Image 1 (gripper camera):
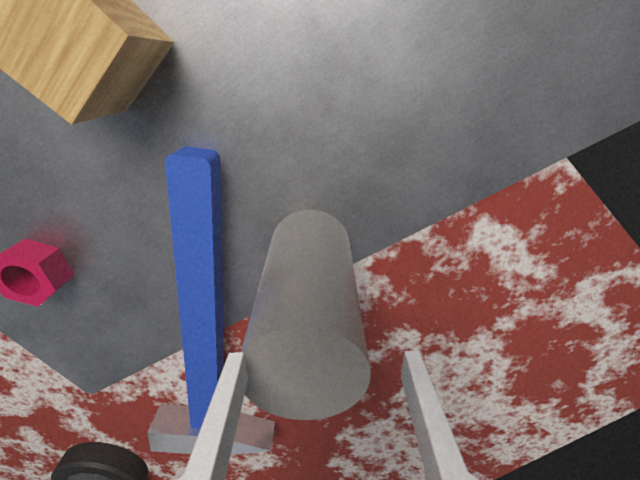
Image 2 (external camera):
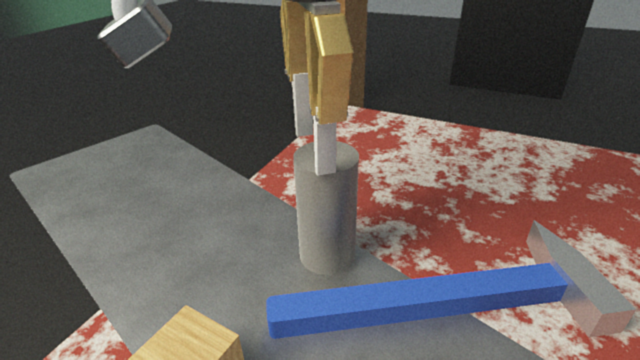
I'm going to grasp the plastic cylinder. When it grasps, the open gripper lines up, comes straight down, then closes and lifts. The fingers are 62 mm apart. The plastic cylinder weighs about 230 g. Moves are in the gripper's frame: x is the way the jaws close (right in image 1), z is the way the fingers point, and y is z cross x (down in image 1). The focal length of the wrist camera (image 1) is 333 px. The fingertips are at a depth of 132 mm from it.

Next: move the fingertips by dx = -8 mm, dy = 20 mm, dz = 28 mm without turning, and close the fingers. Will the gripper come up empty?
No.

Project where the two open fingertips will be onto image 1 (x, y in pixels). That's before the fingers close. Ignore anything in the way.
[245, 350] and [369, 349]
